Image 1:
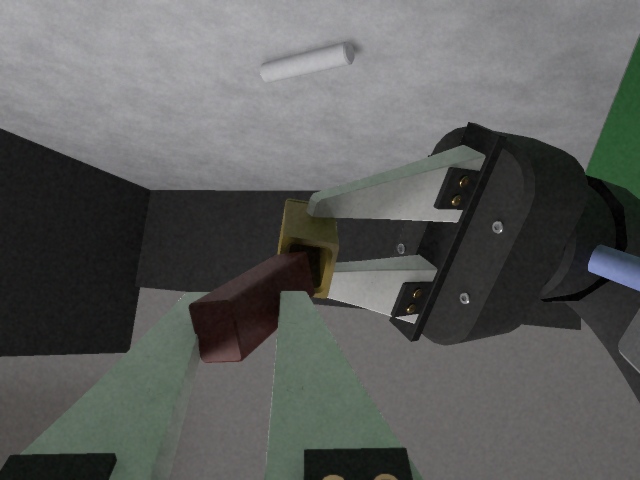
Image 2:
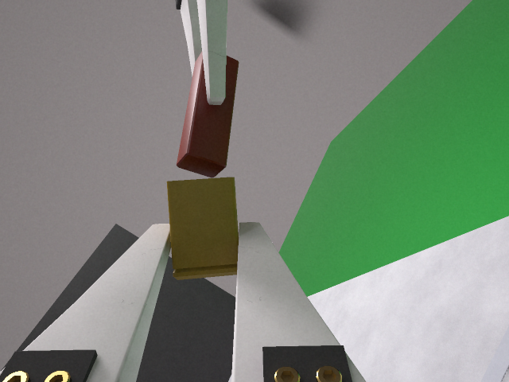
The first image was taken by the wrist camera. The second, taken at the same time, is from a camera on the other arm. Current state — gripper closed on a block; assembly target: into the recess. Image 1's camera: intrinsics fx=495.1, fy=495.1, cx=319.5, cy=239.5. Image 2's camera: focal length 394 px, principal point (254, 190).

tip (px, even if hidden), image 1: (294, 275)
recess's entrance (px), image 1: (305, 268)
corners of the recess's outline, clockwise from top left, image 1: (290, 244), (329, 250), (320, 290), (283, 285)
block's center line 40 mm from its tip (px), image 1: (230, 321)
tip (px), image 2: (200, 167)
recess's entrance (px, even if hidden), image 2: (201, 180)
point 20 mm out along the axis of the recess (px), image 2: (197, 120)
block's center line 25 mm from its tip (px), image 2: (210, 107)
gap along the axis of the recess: 4.7 mm
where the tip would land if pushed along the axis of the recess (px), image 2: (201, 180)
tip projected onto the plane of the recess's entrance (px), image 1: (294, 267)
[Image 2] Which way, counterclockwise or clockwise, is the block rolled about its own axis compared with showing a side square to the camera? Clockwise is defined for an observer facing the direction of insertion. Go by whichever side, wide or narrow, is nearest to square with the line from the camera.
counterclockwise
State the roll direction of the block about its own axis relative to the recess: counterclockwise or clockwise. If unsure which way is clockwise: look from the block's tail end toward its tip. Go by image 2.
counterclockwise
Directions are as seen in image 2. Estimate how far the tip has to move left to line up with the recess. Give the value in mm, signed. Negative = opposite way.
0.0
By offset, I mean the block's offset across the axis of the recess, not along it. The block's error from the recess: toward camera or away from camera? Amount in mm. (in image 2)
Away from camera, 3.6 mm.
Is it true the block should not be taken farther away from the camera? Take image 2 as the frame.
Yes
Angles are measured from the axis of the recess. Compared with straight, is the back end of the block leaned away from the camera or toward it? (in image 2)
Away from the camera
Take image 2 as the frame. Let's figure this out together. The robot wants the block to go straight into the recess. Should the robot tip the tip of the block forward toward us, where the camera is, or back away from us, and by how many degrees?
Back away from us, 23 degrees.
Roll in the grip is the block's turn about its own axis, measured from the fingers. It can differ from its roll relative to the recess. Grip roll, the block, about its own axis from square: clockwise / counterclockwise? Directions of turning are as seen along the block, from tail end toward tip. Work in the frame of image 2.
counterclockwise
